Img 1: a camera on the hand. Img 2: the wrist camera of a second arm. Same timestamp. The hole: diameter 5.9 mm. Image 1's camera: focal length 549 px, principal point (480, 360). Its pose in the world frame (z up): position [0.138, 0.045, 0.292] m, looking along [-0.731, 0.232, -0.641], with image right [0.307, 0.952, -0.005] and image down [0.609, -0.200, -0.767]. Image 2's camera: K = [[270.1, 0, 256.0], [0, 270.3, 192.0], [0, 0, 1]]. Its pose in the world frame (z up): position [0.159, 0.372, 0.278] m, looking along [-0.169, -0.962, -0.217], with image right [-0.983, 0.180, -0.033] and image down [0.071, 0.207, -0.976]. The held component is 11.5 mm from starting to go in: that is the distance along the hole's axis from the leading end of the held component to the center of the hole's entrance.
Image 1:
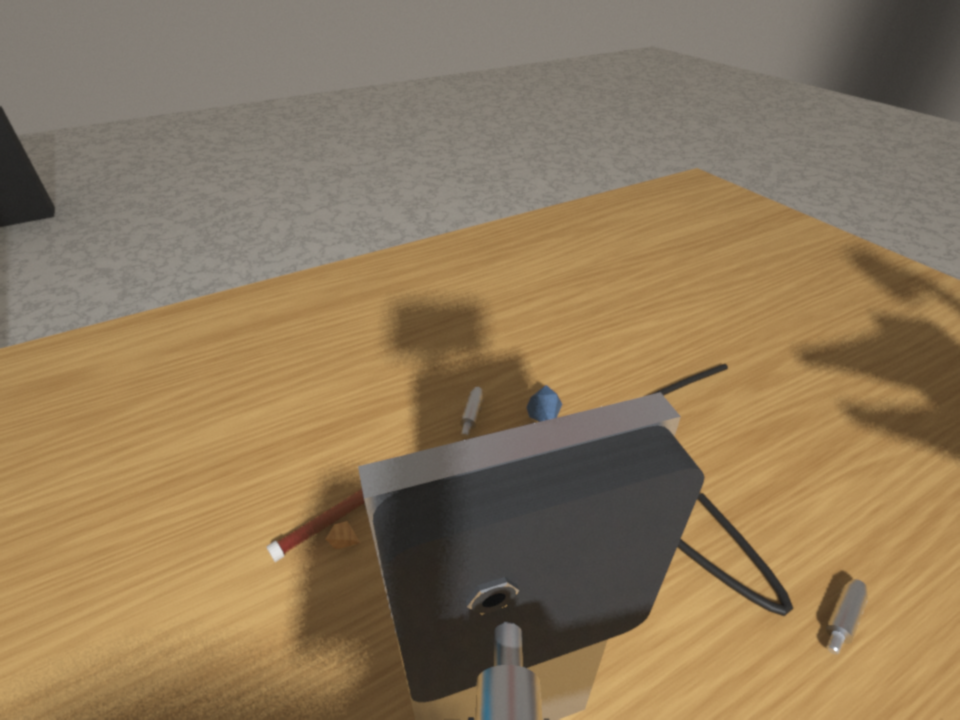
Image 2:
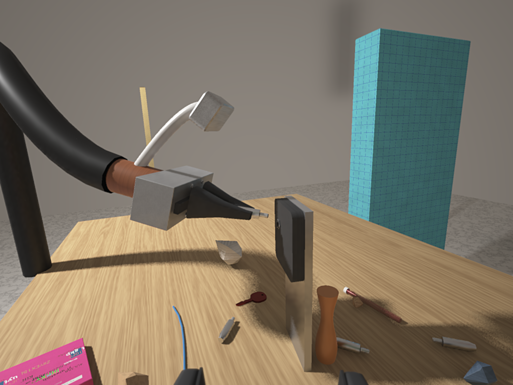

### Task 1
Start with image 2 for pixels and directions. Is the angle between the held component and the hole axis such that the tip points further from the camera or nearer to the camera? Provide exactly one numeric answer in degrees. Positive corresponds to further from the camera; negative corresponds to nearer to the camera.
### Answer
-16
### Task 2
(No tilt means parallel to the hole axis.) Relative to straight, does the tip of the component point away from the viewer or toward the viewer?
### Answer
toward
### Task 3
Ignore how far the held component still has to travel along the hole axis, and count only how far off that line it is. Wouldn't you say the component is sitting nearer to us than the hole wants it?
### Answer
Yes
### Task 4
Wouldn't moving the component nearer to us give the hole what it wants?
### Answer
No
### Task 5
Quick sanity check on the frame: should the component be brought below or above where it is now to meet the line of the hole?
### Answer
Below
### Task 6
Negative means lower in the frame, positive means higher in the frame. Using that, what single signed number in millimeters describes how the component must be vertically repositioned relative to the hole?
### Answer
-10.7 mm
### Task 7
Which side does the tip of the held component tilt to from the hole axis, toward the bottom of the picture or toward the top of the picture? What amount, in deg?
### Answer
down, 15°
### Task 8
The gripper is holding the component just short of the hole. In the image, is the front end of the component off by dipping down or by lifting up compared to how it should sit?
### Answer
down
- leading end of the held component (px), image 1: (507, 628)
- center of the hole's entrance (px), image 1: (493, 600)
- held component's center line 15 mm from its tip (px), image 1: (508, 705)
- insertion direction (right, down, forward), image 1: [-0.31, -0.61, 0.73]
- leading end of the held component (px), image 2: (268, 216)
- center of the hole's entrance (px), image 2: (277, 224)
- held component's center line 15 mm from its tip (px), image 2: (256, 213)
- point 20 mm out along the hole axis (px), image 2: (261, 225)
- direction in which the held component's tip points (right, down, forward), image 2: [0.98, 0.16, -0.13]
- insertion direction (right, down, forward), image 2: [0.98, -0.07, 0.17]
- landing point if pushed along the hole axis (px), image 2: (277, 215)
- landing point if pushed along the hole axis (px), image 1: (489, 577)
